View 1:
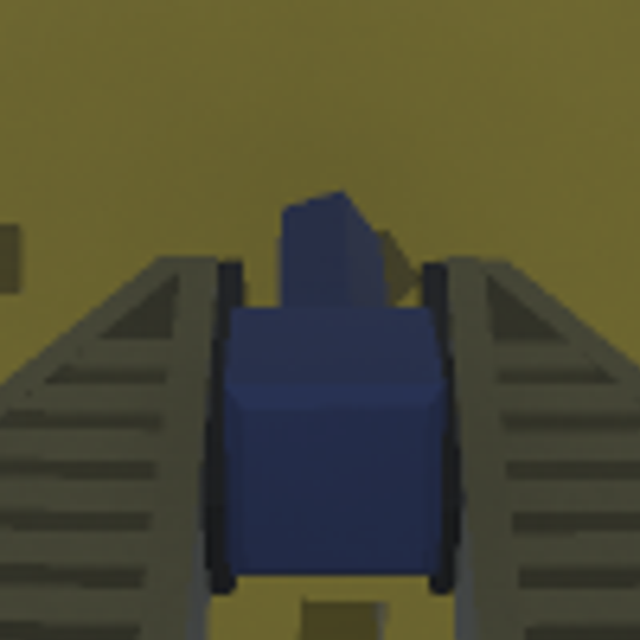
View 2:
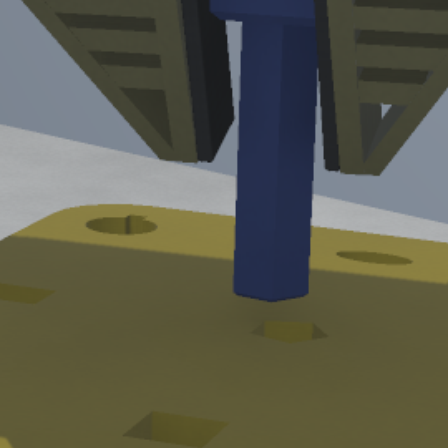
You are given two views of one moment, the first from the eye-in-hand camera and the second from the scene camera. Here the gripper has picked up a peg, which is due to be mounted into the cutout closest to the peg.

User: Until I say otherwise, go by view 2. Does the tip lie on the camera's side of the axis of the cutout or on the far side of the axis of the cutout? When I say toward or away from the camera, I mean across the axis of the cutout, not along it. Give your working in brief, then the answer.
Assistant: View 2: tip at x=269, y=293, cutout at x=289, y=331
View 1: tip at x=325, y=236, cutout at x=367, y=277
Let g be the gap along the axis, d the offset away from view 2's camera, and s the offset to the right in view 2
s ≈ -2.4 mm
In view 2 it looks 4.1 mm out along the axis: 0.96 g + 0.29 d = 4.1
In view 1 it looks -3.7 mm out along the axis: 0.36 g - 0.93 d - 0.09 s = -3.7
Solving: g = 2.7 mm, d = 5.3 mm
So: Far side
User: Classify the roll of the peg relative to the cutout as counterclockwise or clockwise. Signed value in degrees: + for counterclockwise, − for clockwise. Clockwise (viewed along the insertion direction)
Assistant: 3
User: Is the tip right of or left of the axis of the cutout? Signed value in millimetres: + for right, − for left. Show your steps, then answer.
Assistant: Tip at x=269, y=293, cutout at x=289, y=331
Gap along the axis ≈ 2.7 mm
Pushed straight in, it lands at x=268, y=316
Its miss has a component of 21.5 px left
Scale that way ≈ 8.98 px/mm
Offset = 21.5 / 8.98 = 2.4 mm
So: -2.4
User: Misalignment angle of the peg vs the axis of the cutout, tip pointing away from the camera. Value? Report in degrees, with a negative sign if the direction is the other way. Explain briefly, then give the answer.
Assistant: If it were straight, the peg would be seen about 74° from end-on
It's seen about 75° from end-on
Its back end leans 75 - 74 = 1° away from the camera, so its tip points towards the camera
So: -1
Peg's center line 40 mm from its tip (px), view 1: x=333, y=453
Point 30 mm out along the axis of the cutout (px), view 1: x=388, y=435
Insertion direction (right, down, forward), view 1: [-0.06, -0.31, 0.95]
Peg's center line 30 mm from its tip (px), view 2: x=280, y=24
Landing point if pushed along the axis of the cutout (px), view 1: x=324, y=225
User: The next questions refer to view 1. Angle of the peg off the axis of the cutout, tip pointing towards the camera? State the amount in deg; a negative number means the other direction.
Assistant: -1
